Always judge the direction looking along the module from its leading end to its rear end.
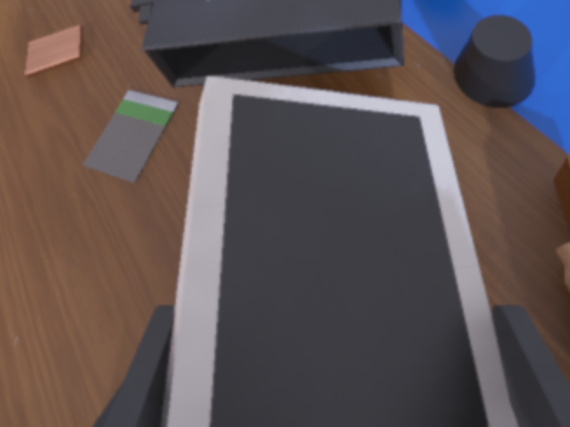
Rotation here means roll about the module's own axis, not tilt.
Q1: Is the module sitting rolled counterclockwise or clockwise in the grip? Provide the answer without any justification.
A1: Counterclockwise
